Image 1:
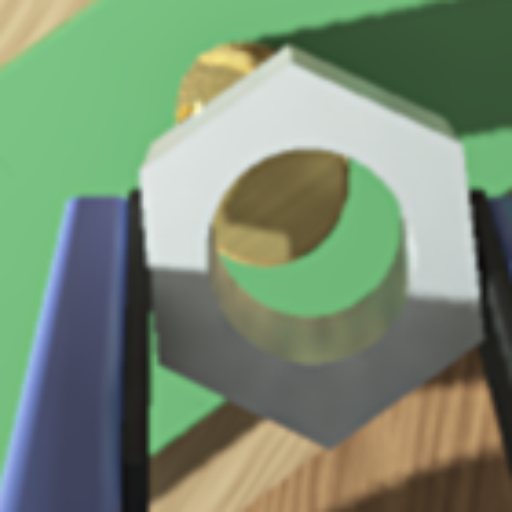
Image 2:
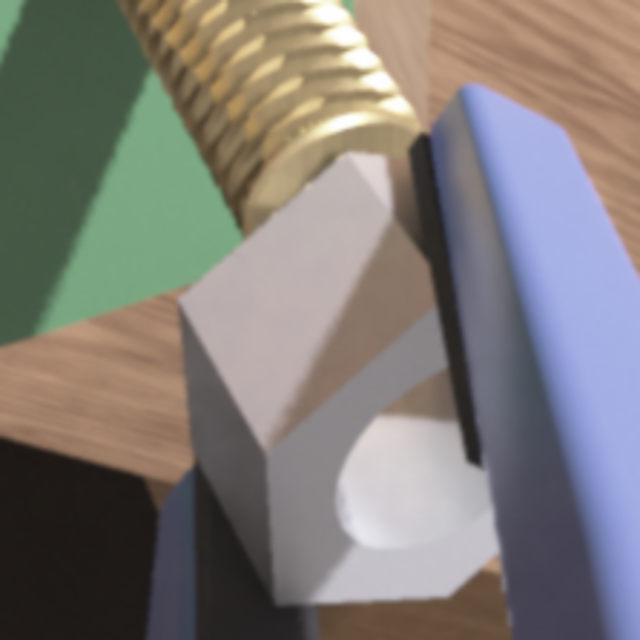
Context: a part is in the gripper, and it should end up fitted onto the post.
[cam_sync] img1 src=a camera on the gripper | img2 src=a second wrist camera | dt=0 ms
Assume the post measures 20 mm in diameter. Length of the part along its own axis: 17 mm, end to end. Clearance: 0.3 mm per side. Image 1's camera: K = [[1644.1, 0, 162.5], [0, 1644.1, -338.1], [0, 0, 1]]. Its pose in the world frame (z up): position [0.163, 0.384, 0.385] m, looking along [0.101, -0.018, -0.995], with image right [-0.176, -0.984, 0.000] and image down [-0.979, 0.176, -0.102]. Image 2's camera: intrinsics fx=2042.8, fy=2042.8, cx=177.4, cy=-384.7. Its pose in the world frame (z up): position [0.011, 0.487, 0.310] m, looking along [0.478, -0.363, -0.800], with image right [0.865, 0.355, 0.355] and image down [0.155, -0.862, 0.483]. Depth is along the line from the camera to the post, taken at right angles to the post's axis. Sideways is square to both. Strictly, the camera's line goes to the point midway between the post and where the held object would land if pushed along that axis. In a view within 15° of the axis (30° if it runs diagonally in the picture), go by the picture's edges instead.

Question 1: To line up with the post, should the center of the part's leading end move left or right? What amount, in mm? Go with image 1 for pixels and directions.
Left, 4 mm
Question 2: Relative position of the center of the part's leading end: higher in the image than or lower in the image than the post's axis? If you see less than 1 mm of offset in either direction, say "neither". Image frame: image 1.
Lower
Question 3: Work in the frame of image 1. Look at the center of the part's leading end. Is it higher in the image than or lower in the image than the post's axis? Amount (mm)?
Lower, 2 mm
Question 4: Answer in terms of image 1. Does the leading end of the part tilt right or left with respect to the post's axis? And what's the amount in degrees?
Right, 4 deg
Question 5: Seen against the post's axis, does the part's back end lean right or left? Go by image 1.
Left
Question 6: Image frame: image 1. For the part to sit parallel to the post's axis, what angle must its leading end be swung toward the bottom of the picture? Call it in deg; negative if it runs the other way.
-1
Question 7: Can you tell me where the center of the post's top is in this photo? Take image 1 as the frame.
(265, 181)
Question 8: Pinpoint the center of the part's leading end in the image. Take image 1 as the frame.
(306, 218)
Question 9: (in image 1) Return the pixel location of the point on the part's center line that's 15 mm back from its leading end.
(309, 250)
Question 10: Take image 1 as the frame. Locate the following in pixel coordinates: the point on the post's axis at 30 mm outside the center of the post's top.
(285, 247)
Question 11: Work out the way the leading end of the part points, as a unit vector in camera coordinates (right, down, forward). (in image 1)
[0.07, 0.12, 0.99]
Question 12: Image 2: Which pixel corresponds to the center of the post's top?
(342, 198)
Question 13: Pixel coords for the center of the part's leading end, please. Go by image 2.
(349, 305)
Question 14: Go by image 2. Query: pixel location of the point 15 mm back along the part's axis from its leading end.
(436, 434)
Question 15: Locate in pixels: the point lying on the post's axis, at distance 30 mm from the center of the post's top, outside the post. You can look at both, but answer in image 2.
(500, 466)
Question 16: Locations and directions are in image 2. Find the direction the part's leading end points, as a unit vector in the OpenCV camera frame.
[-0.40, -0.43, 0.81]
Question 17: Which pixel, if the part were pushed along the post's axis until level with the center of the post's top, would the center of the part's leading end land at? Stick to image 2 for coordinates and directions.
(305, 225)
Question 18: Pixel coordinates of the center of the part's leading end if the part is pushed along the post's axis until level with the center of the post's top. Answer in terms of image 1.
(299, 198)
